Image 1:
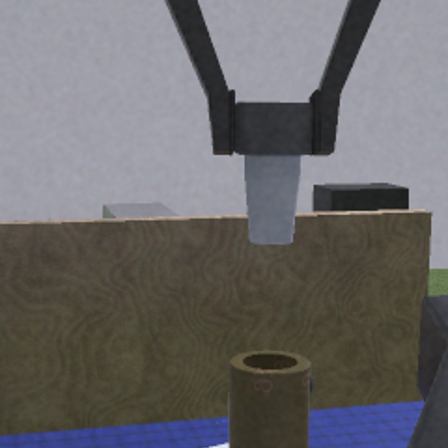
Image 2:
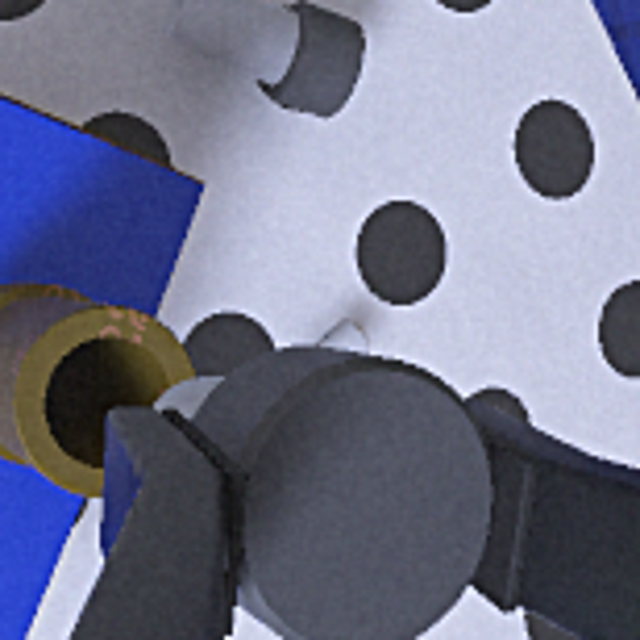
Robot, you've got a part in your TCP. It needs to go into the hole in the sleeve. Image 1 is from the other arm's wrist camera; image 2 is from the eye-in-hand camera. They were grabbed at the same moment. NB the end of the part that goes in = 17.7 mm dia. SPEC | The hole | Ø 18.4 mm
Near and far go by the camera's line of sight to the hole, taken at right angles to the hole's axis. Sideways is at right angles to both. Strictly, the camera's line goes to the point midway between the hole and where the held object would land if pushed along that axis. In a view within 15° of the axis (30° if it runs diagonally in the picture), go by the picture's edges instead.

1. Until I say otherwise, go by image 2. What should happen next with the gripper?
It's lined up and straight, so push it straight in.
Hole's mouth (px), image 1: (269, 361)
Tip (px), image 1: (271, 241)
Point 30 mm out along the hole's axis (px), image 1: (271, 272)
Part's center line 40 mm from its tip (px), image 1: (273, 115)
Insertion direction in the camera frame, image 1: [0.00, 0.98, 0.18]
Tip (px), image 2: (202, 439)
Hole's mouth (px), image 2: (108, 402)
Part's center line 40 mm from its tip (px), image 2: (351, 503)
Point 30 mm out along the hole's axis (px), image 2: (173, 429)
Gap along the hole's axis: 40.2 mm
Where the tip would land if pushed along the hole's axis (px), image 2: (109, 402)
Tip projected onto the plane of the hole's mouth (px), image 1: (269, 361)
